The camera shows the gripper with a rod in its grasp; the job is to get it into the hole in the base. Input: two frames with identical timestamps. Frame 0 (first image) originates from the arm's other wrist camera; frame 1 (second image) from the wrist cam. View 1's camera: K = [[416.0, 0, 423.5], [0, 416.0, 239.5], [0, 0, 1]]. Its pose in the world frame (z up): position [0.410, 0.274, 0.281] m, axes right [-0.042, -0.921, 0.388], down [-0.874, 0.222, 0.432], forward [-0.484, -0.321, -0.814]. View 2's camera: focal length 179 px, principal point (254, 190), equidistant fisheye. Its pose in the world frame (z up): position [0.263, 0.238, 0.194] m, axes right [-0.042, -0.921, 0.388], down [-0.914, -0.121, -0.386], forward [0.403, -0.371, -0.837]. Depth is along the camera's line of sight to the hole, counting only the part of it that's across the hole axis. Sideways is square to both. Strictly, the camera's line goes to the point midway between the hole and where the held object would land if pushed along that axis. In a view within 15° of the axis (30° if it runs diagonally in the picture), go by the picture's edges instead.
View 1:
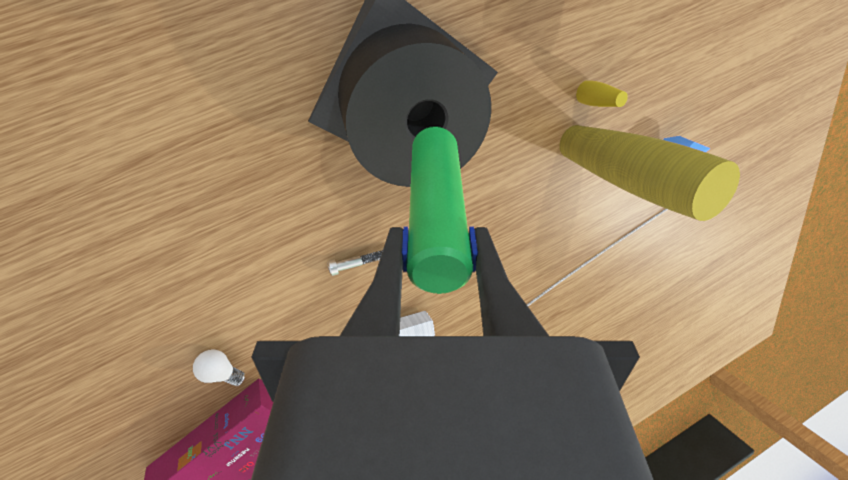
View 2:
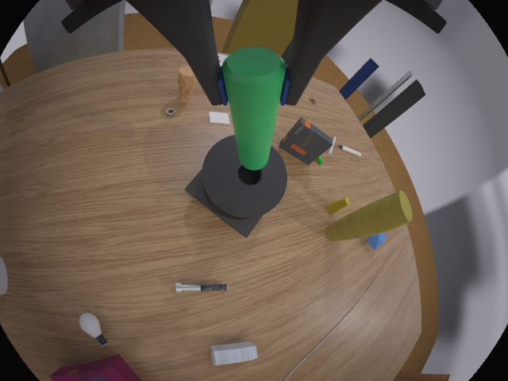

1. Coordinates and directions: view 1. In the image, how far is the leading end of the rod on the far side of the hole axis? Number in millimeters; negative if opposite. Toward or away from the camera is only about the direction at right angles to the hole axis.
-4.2
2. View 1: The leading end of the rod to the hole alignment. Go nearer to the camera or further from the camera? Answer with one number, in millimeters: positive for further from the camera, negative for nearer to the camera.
4.2
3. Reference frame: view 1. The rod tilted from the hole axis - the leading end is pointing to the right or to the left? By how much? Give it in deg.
Right, 13°
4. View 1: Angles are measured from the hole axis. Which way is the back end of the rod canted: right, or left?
It's canted left.
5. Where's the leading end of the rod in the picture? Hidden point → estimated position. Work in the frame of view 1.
(434, 146)
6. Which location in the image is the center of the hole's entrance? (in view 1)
(426, 121)
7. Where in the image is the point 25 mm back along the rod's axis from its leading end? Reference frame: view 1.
(435, 171)
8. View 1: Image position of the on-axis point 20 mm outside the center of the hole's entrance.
(436, 136)
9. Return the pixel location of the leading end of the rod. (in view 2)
(253, 157)
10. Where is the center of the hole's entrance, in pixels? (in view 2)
(250, 172)
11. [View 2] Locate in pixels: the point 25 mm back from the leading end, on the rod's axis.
(253, 143)
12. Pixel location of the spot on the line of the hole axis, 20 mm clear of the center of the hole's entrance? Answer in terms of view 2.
(255, 166)
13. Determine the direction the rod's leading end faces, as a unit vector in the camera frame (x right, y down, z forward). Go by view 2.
[0.00, 0.21, 0.98]
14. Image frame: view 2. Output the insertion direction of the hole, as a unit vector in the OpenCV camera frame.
[-0.26, 0.21, 0.94]
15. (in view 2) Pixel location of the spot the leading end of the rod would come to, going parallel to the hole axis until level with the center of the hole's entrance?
(245, 170)
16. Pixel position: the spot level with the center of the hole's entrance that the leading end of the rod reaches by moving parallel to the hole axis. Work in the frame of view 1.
(418, 119)
